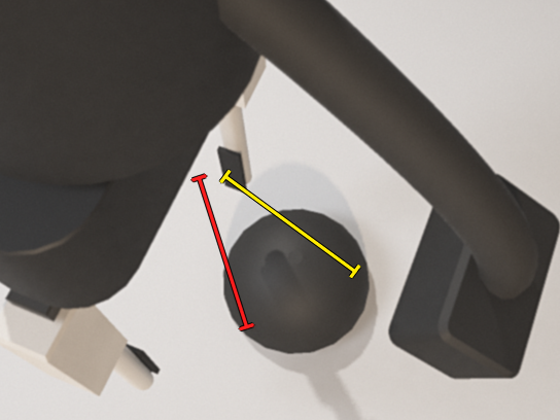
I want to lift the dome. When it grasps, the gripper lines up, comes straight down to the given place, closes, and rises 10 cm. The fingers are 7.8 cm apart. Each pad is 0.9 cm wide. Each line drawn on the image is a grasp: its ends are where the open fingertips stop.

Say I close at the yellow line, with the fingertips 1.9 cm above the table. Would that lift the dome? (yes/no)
no
